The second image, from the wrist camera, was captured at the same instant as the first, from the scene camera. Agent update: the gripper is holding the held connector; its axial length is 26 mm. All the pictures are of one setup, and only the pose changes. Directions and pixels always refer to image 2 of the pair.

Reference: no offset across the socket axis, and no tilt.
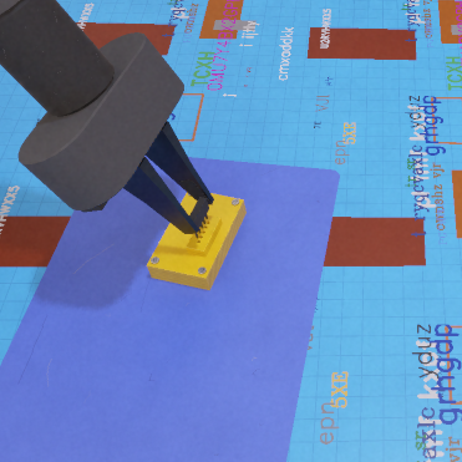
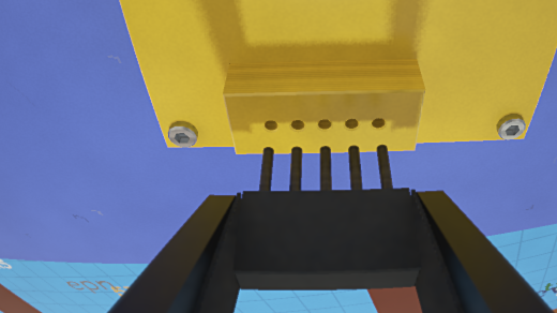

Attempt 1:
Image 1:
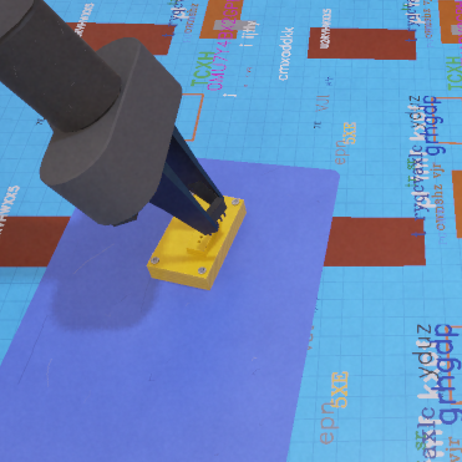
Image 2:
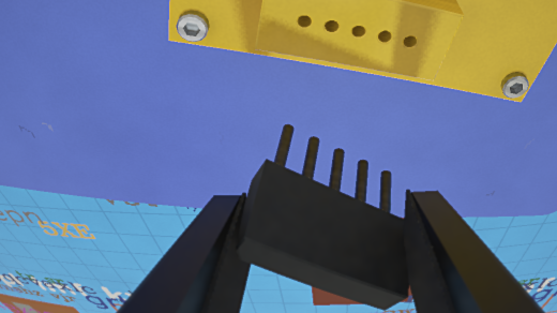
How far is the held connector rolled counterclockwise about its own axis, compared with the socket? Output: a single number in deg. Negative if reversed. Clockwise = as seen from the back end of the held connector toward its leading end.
-15
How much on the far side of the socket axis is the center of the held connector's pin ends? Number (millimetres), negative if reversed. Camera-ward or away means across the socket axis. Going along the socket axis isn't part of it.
14.8
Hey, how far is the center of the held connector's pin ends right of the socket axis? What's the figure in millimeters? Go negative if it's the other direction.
-5.4
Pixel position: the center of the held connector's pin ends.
(339, 152)

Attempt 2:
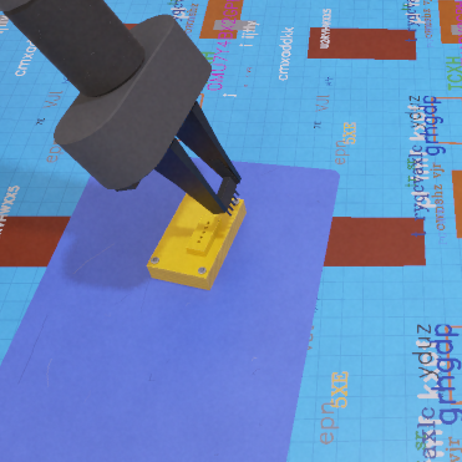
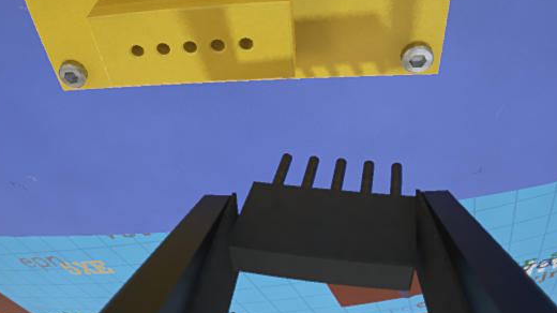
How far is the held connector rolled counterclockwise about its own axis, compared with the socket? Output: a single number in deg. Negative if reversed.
0
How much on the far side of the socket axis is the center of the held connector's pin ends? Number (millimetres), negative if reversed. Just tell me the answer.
14.8
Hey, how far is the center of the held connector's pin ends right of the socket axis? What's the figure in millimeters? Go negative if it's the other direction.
29.0
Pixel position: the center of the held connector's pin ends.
(341, 162)

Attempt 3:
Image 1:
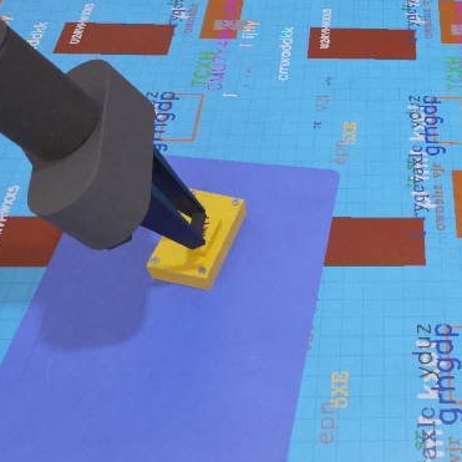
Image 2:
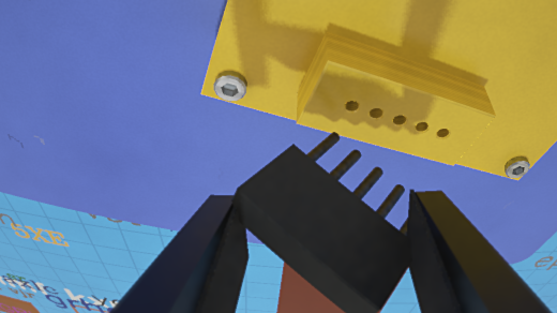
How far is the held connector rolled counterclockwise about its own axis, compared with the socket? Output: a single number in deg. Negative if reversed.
-1
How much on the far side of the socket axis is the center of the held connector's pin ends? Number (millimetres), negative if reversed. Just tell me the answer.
2.0
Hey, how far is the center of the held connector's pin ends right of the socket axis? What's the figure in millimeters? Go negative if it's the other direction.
-5.4
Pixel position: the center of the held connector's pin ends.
(378, 171)
